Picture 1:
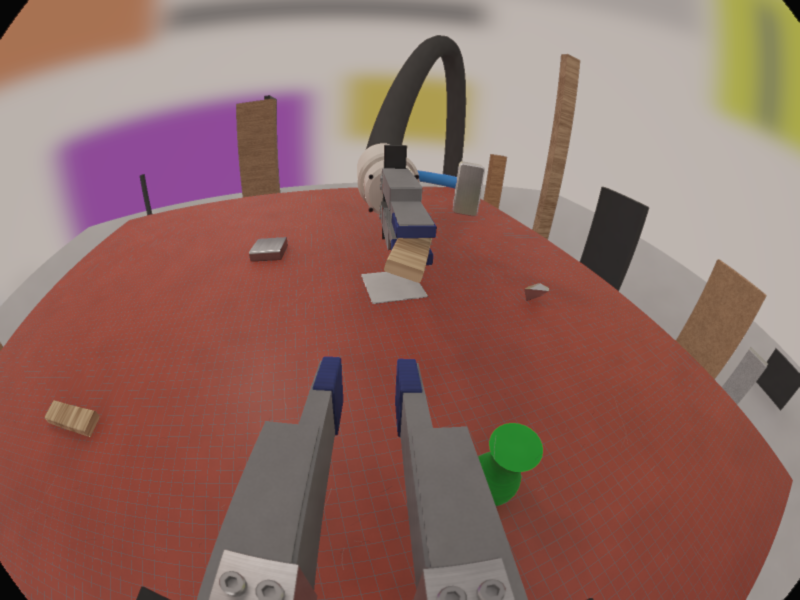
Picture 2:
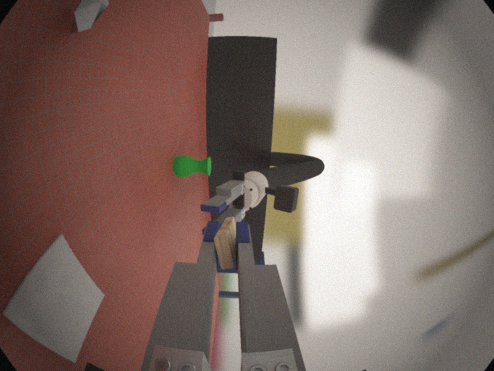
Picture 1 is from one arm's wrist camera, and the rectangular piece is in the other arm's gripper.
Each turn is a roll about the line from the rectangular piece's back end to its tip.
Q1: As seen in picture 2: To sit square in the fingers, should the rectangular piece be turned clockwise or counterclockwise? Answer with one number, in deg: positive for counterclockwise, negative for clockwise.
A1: -13
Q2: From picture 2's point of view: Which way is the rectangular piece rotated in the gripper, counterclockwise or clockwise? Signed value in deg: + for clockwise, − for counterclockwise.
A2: -13
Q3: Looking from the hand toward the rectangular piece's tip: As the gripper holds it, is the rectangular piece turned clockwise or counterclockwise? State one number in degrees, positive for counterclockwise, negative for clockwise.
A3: 13
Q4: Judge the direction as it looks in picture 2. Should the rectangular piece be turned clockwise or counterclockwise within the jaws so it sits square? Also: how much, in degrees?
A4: 13° clockwise
